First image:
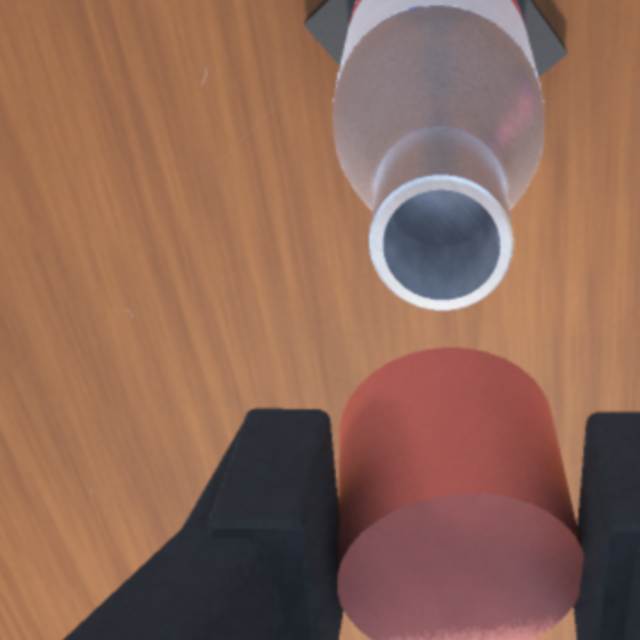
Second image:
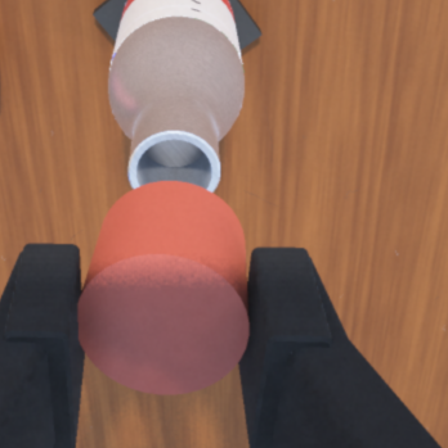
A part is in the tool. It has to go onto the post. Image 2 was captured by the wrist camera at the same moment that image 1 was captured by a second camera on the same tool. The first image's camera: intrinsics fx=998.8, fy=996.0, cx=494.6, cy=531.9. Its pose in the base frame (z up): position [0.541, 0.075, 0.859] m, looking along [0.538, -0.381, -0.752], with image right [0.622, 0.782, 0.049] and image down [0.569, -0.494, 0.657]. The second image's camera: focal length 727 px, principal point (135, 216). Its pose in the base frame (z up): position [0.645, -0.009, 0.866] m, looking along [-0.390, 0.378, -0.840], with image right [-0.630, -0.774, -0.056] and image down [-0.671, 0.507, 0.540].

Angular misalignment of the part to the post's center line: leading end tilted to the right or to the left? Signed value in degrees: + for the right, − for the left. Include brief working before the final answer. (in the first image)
Leading end at (447, 434)
20 mm back along its center line: (460, 566)
If it were straight, that would be at (449, 555)
The difference has a component of 11.0 px to the right
At about 10.37 px/mm, that's 11.0 / 10.37 = 1.1 mm
Its rear end leans asin(1.1 / 20) = 3° that way, so its leading end points to the left
=> -3
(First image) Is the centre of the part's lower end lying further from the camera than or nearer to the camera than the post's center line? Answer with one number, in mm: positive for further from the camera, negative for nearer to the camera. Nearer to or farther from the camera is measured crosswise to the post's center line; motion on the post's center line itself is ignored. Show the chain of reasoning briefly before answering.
The first image: leading end at (447, 434), post at (441, 247)
The second image: leading end at (171, 245), post at (173, 173)
Let g be the gap along the axis, d the offset away from the first image's camera, and s the offset to the right in the first image
s ≈ 0.2 mm
In the first image it looks 20.0 mm out along the axis: 0.43 g + 0.91 d = 20.0
In the second image it looks 11.8 mm out along the axis: 0.49 g - 0.87 d - 0.01 s = 11.8
Solving: g = 34.3 mm, d = 5.8 mm
=> 5.8
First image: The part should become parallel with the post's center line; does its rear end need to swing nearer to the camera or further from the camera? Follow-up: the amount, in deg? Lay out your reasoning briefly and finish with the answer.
If it were straight, the part would be seen about 36° from end-on
It's seen about 40° from end-on
Its rear end leans 40 - 36 = 4° further from the camera, so its leading end points nearer to the camera
=> 4° nearer
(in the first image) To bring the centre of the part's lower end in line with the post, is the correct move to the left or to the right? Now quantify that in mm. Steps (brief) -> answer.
Leading end at (447, 434), post at (441, 247)
Gap along the axis ≈ 34.6 mm
Pushed straight on, it lands at (443, 287)
Its miss has a component of 1.2 px to the right
Scale that way ≈ 7.41 px/mm
Offset = 1.2 / 7.41 = 0.2 mm
=> 0.2 mm left
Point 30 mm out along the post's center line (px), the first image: (444, 367)
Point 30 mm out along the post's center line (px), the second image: (172, 258)
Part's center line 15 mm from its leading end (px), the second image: (165, 297)
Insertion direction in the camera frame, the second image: [0.06, -0.54, 0.84]
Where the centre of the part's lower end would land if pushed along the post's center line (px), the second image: (174, 148)
